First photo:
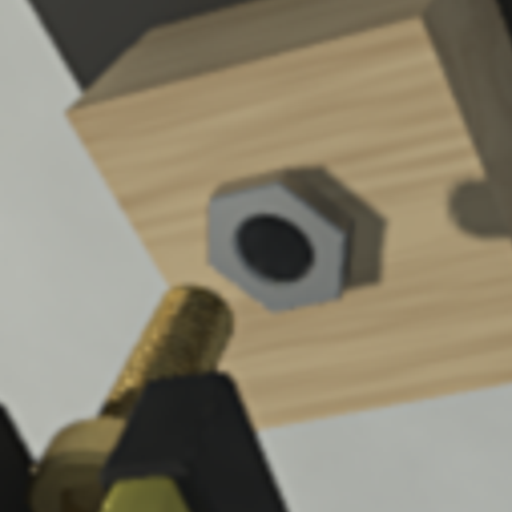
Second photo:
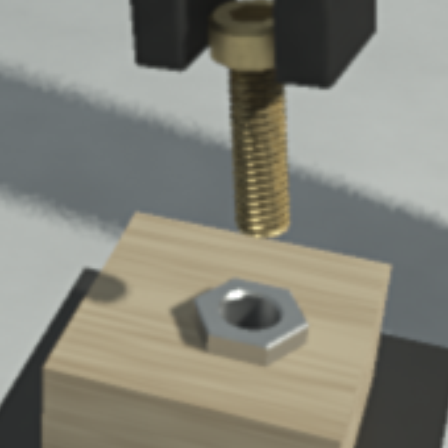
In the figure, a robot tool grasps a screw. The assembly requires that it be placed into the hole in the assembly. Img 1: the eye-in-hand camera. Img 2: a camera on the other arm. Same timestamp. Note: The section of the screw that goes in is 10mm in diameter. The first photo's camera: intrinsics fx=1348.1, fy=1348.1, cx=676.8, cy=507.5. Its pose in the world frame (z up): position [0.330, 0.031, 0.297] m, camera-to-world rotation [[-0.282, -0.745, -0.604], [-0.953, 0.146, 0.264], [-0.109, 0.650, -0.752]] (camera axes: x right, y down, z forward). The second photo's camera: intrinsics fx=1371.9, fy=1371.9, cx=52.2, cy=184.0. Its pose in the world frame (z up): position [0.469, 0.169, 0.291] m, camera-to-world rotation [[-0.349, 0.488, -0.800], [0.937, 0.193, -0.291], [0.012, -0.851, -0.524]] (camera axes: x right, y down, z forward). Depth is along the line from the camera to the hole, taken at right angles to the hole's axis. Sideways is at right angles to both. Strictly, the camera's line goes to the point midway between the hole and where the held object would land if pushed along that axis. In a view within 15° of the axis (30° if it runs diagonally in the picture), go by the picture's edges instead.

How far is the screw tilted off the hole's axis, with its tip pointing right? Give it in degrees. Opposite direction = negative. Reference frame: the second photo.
7
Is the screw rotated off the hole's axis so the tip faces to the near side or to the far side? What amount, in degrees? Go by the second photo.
Near side, 1°
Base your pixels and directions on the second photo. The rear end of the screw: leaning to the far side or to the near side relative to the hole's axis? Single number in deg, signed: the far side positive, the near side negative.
1
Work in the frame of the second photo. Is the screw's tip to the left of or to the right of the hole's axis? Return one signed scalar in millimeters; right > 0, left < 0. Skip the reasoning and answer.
1
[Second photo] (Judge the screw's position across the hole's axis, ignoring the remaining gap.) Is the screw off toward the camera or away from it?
toward
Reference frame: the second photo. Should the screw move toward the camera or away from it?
away
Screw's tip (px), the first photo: (198, 314)
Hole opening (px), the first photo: (275, 251)
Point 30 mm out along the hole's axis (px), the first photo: (197, 370)
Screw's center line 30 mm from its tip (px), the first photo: (129, 450)
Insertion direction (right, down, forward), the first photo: [0.11, -0.65, 0.75]
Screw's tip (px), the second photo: (262, 225)
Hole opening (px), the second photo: (250, 310)
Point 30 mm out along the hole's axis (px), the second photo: (264, 177)
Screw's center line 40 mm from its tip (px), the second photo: (254, 20)
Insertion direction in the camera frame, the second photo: [-0.01, 0.85, 0.52]
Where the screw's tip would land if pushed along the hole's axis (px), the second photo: (252, 322)
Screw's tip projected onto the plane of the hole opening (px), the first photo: (256, 231)
